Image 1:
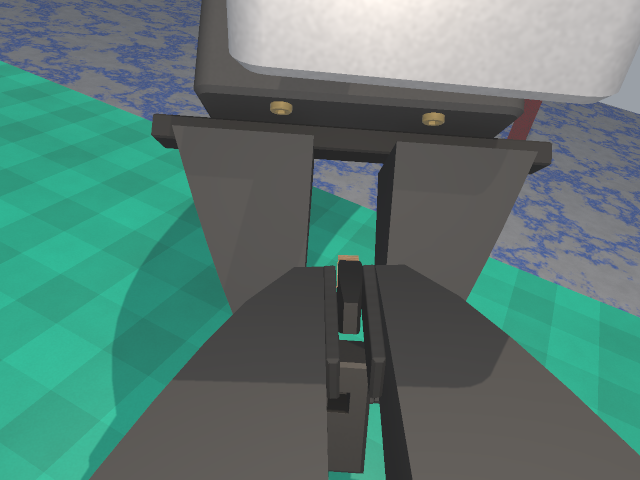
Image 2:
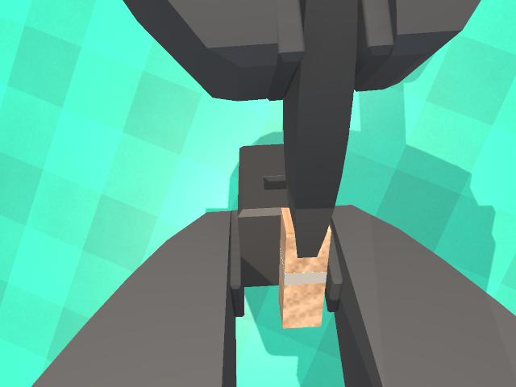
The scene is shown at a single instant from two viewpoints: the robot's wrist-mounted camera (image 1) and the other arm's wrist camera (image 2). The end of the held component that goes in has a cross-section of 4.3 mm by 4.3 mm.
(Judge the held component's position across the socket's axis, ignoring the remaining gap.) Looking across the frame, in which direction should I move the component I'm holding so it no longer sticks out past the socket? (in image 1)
To the left.
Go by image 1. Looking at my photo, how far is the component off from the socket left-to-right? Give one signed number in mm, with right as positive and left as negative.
+6 mm
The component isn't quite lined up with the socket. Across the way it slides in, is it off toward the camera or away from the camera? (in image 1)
toward
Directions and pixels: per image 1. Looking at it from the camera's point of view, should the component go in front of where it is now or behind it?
behind
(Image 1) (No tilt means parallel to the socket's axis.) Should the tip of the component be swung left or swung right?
It should be swung left.
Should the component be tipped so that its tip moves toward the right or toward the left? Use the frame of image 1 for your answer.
Its tip should move toward the left.
